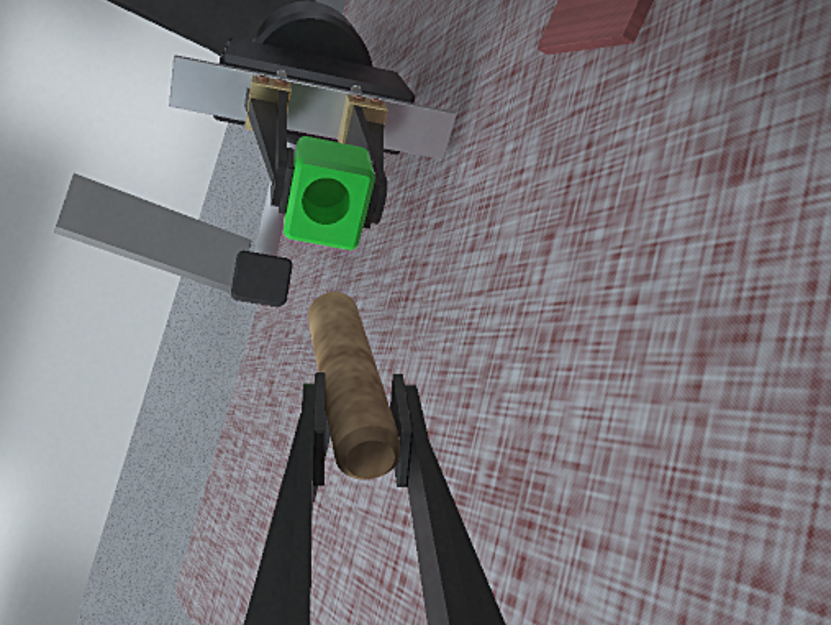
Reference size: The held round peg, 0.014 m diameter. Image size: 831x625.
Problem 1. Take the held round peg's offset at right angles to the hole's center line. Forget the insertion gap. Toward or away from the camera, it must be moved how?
Toward the camera

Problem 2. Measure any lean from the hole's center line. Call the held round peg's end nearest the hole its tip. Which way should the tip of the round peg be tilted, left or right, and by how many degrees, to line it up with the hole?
Right, 5.3 degrees

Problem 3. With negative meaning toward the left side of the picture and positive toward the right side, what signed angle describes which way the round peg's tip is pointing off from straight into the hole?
-5.3°
